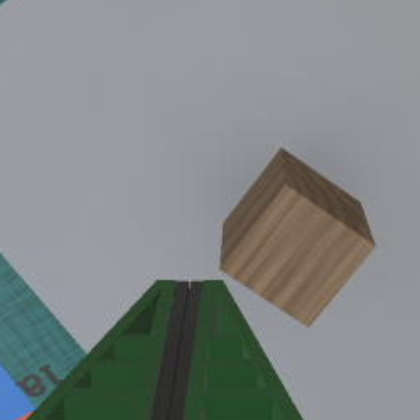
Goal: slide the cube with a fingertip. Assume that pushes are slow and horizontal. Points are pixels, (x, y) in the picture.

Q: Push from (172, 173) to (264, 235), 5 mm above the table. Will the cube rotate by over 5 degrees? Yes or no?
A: Yes
